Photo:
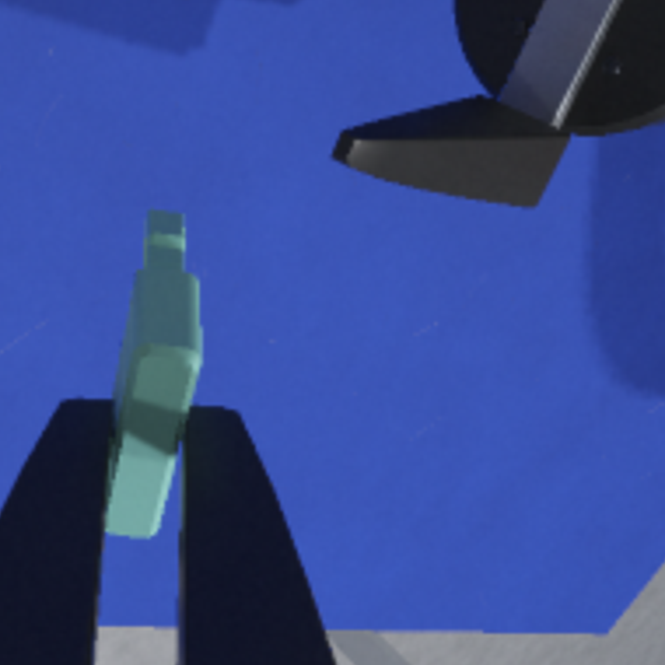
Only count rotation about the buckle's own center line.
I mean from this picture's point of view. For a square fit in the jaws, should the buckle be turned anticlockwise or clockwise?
anticlockwise
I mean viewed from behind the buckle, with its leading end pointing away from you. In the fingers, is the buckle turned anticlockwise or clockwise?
clockwise
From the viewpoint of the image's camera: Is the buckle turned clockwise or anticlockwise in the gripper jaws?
clockwise
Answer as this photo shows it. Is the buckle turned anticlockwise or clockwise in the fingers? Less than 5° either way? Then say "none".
clockwise
